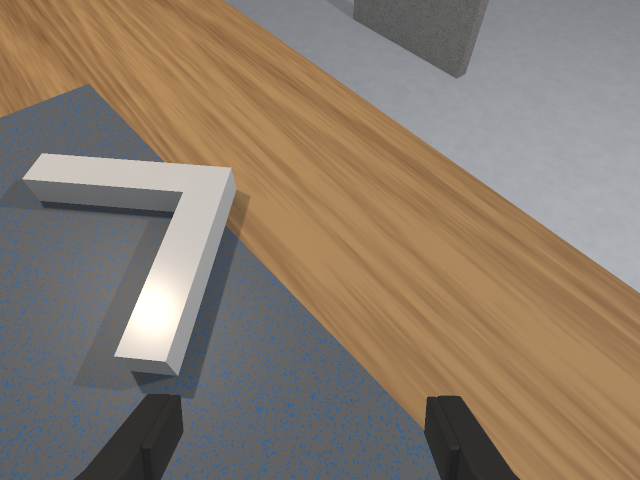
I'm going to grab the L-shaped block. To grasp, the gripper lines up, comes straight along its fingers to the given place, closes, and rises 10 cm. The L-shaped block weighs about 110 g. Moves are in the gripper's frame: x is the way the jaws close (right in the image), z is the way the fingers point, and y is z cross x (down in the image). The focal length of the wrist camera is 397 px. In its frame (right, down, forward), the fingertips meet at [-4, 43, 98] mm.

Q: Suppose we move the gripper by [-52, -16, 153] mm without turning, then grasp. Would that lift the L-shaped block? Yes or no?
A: No
